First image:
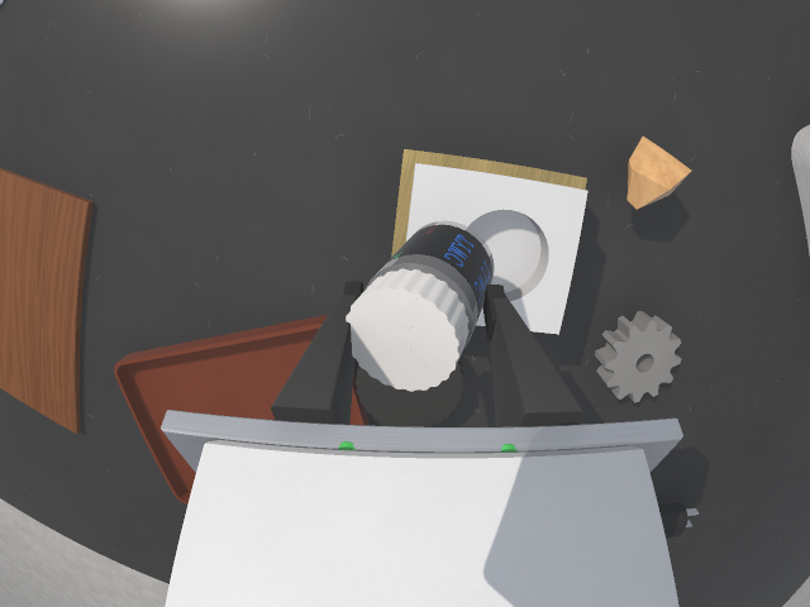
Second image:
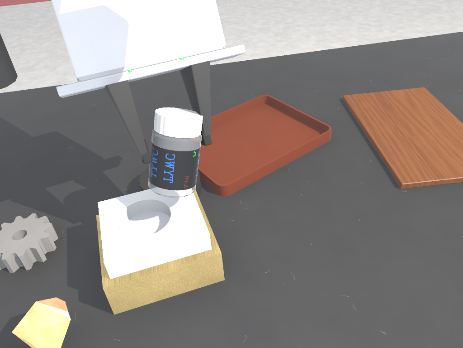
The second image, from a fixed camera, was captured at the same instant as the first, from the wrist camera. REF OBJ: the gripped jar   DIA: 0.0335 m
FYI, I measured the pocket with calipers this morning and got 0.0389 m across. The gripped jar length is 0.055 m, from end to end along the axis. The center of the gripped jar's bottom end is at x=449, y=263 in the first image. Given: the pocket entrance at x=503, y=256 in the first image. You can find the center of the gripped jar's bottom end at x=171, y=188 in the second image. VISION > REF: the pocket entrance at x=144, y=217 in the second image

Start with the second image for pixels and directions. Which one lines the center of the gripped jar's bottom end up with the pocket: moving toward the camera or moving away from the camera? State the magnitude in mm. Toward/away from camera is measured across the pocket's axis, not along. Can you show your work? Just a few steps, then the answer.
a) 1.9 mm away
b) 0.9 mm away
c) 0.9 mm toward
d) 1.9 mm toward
The second image: leading end at x=171, y=188, pocket at x=144, y=217
The first image: leading end at x=449, y=263, pocket at x=503, y=256
Let g be the gap along the axis, d the offset away from the second image's camera, and s the offset to the right in the second image
s ≈ 23.7 mm
In the second image it looks 14.2 mm out along the axis: 0.75 g + 0.66 d - 0.04 s = 14.2
In the first image it looks -16.0 mm across the axis (right is positive): -0.8 d - 0.61 s = -16.0
Solving: g = 18.5 mm, d = 1.9 mm
Final answer: d
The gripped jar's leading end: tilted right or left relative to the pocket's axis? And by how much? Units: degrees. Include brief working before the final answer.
Leading end at x=171, y=188
50 mm back along its center line: x=178, y=120
If it were straight, that would be at x=159, y=128
The difference has a component of 21.5 px right
At about 1.54 px/mm, that's 21.5 / 1.54 = 14.0 mm
Its back end leans asin(14.0 / 50) = 16° that way, so its leading end points left
Final answer: Left, 16°
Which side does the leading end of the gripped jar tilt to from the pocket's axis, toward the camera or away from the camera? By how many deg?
Toward, 13°
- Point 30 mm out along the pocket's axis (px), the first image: x=520, y=275
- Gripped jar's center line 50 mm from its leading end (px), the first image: x=405, y=333
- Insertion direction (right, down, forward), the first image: [0.02, -0.30, 0.95]
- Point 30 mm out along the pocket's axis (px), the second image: x=135, y=185
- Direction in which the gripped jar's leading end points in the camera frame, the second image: [-0.14, 0.92, 0.36]
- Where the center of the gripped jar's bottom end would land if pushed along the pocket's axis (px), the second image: x=175, y=207
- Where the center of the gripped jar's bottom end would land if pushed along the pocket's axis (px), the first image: x=445, y=253
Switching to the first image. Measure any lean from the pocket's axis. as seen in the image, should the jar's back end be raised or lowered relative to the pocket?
it should be raised.
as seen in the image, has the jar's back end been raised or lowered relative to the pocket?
it's been lowered.
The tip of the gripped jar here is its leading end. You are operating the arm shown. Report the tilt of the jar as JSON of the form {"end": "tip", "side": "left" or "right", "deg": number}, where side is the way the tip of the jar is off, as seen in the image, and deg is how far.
{"end": "tip", "side": "right", "deg": 18}
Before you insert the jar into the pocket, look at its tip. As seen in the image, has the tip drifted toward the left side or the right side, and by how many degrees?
The right side, 18 degrees
